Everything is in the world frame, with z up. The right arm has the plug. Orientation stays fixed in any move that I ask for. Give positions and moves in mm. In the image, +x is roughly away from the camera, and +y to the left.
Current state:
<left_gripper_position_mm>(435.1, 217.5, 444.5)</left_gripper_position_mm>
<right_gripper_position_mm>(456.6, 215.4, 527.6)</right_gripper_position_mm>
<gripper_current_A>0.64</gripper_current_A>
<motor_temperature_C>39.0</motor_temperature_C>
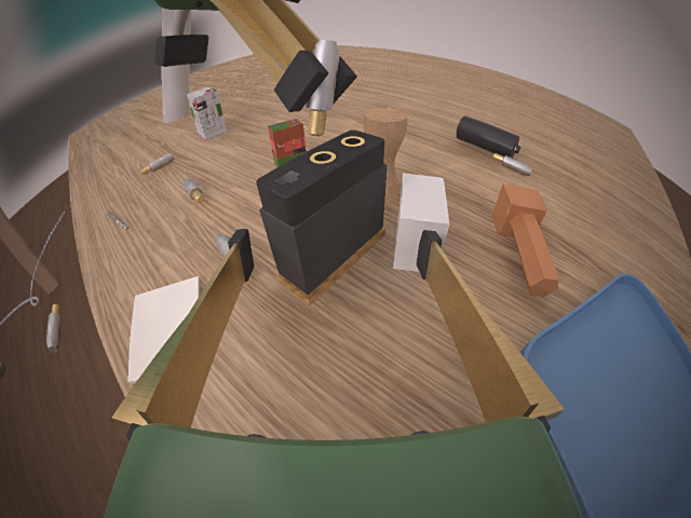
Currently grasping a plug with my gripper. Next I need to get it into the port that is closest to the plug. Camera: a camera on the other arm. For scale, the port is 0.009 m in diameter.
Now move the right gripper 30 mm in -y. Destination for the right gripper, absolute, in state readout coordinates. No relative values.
(456.6, 185.4, 527.6)
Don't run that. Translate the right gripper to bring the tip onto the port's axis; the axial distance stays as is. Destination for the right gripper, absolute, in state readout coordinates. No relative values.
(453.6, 213.1, 527.6)
